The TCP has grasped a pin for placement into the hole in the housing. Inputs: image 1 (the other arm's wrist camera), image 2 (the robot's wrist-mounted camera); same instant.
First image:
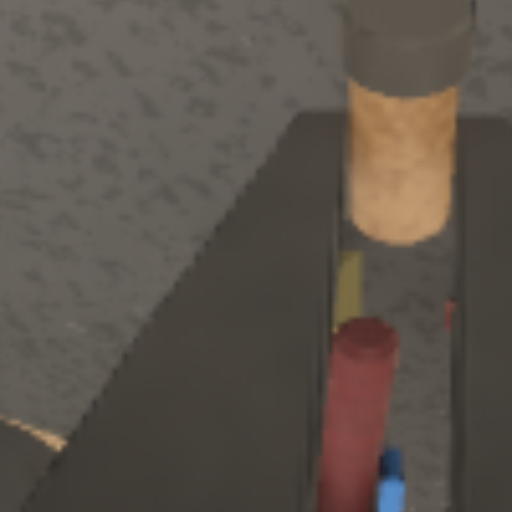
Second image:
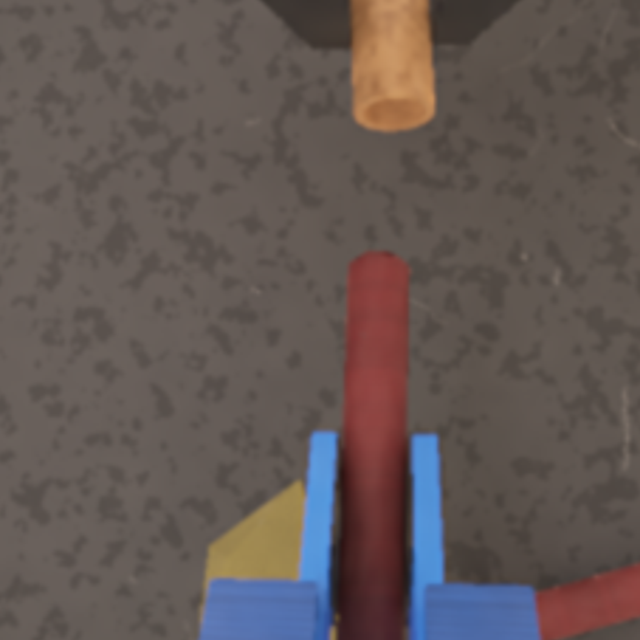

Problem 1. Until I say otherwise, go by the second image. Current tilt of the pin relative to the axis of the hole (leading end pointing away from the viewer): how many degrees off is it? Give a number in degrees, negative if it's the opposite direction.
7
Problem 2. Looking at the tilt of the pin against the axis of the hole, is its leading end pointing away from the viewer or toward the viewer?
Away
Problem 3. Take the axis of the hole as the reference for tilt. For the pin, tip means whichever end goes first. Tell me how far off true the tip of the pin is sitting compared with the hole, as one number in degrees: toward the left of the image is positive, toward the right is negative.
-3°
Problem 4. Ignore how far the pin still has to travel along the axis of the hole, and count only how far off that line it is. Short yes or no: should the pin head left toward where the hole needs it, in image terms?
No
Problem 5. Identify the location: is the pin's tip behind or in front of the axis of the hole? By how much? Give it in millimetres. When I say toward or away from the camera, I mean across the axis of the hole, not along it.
In front, 2.6 mm
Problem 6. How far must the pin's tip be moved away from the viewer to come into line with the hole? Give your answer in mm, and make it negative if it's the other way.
2.6
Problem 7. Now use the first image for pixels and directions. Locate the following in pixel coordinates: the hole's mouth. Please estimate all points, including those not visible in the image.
[399, 208]
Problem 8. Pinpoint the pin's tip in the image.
[367, 332]
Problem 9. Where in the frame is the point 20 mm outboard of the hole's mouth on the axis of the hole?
[394, 294]
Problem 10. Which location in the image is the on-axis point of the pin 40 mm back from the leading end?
[346, 477]
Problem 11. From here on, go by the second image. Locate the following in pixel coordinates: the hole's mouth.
[394, 113]
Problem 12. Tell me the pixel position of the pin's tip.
[378, 259]
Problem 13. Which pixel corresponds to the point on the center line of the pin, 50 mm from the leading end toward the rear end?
[371, 558]
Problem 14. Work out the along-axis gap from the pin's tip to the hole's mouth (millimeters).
27.1 mm
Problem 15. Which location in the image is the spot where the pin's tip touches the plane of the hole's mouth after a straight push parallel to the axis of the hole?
[372, 107]
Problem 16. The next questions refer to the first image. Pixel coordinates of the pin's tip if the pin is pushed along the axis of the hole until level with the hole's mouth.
[371, 219]
